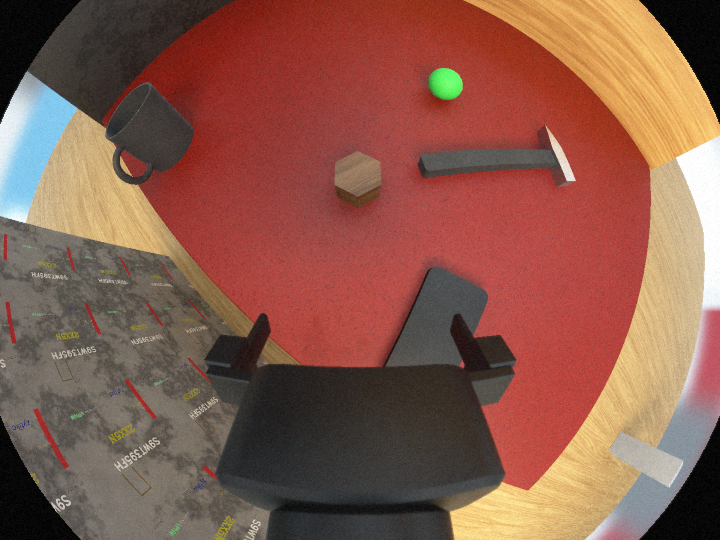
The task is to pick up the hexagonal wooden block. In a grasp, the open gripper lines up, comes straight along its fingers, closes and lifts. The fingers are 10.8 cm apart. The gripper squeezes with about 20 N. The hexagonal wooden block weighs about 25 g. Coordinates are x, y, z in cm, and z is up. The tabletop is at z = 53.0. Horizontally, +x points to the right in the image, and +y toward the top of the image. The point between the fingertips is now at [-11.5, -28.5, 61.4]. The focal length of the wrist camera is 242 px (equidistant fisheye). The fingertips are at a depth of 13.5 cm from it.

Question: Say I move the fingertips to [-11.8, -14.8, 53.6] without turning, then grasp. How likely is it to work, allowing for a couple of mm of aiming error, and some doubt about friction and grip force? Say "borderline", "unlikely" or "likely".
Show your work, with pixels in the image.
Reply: Open fingertips: [303, 172] and [411, 172]
Their height above the table: 0.6 cm
Way in: clear.
The fingers overlap it by 3.1 cm from their tips.
Width at the pads: 3.9 cm
Once gripped, the pads press on it head-on.
Weight: about 25 g
Center of mass: [358, 180]
The pads can hold that.
Answer: likely

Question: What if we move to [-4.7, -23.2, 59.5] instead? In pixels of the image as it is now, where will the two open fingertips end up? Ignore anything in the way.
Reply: [381, 241] and [518, 245]

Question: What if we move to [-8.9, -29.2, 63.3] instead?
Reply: [304, 344] and [503, 336]

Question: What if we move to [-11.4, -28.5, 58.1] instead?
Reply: [287, 316] and [436, 316]

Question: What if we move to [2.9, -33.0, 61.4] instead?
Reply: [495, 384] and [589, 358]
